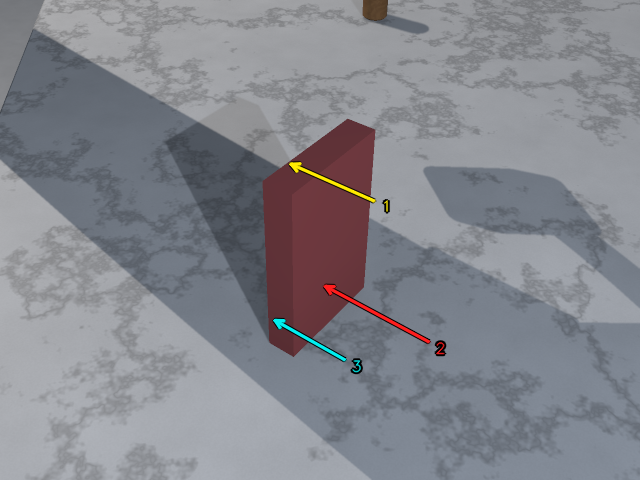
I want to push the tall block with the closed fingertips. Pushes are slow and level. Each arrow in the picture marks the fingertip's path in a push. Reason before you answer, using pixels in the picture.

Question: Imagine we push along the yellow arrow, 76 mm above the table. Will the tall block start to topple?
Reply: Center of mass: (319, 241)
Path: (373, 200) to (291, 164)
The push is 76 mm up, and the edge of the base is 7 mm past the center of mass.
Tipping takes table friction over about 0.1, and most tables have more.
Answer: Yes.
